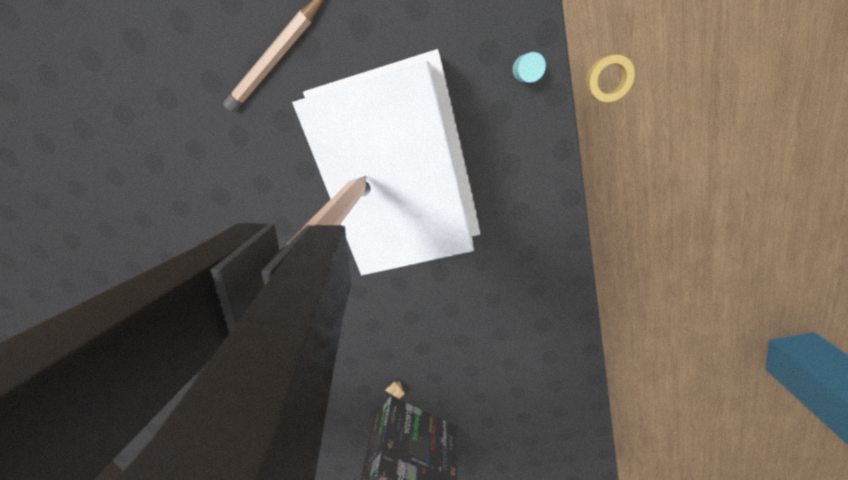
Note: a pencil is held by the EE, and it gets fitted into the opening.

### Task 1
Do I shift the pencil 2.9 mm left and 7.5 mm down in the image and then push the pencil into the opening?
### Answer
Yes. It's already straight, so go ahead.
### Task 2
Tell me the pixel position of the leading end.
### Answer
(365, 176)
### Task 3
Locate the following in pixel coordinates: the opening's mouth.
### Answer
(362, 188)
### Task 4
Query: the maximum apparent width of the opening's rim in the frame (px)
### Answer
18 px
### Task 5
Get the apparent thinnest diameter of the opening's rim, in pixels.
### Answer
16 px
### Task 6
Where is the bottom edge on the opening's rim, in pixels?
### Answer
(363, 196)
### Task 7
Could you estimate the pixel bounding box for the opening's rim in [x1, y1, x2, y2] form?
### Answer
[353, 179, 370, 196]
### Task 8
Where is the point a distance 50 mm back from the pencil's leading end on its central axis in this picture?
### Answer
(342, 203)
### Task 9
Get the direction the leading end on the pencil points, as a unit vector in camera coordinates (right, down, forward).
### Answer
[0.05, -0.42, 0.90]
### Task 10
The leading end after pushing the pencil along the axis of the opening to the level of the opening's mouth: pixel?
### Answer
(366, 175)
